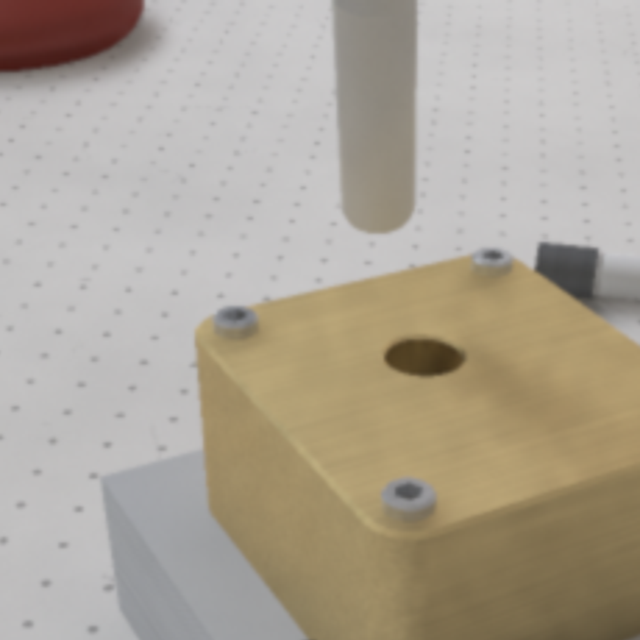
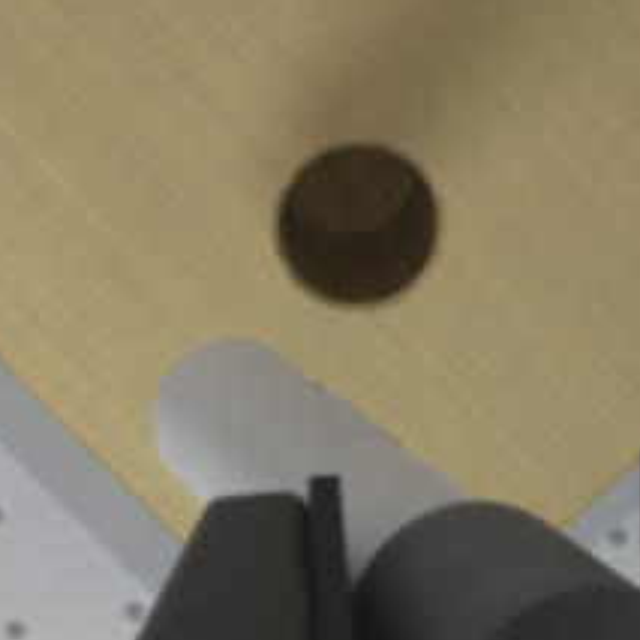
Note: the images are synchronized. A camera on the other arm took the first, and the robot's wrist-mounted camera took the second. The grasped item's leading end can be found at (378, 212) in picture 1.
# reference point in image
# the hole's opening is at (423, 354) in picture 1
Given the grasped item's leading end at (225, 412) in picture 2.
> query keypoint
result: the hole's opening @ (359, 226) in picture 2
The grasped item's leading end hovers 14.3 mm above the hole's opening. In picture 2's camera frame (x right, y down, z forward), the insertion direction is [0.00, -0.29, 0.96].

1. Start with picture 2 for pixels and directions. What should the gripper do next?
Tilt the grasped item's tail end 15° left, pivoting on its tip. Shift the grasped item 8.2 mm right and 8.4 mm toward the top of the picture. Then slide it straight in.
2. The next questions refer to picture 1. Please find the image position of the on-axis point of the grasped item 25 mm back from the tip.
(374, 20)
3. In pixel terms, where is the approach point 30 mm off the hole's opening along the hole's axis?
(436, 113)
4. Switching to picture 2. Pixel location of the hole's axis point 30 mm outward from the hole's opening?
(378, 328)
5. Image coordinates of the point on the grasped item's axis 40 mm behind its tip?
(442, 603)
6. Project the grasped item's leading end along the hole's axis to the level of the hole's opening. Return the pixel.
(228, 357)
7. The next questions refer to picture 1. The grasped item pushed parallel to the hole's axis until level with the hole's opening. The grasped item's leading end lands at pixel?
(375, 316)
